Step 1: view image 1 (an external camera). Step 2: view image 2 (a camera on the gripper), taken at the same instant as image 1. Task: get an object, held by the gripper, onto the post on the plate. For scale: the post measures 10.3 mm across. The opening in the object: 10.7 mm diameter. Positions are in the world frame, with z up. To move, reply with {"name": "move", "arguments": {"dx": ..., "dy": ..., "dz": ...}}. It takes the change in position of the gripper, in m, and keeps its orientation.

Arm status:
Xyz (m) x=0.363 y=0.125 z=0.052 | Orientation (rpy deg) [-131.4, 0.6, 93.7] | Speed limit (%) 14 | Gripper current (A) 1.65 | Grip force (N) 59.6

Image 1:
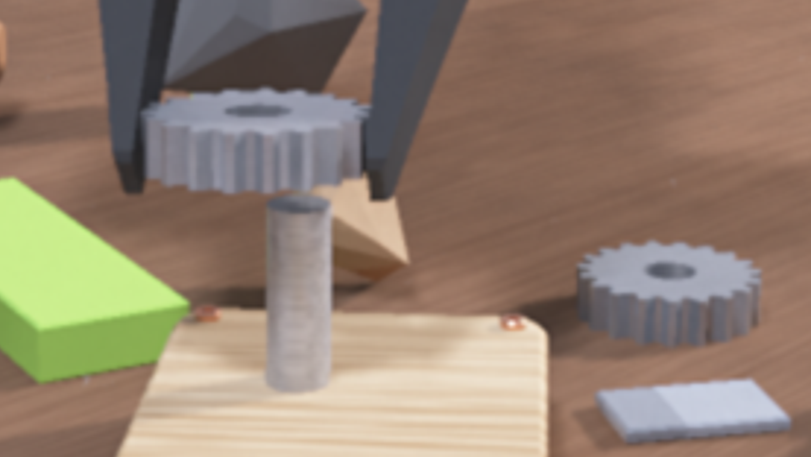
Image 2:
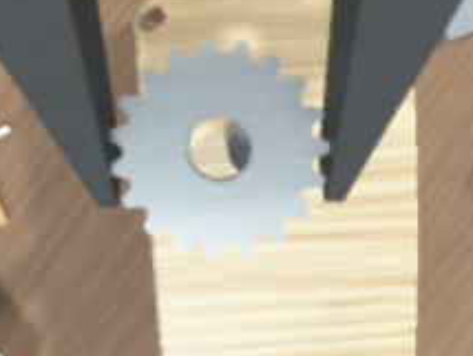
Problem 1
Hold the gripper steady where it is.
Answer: {"name": "move", "arguments": {"dx": 0.000, "dy": 0.000, "dz": 0.000}}
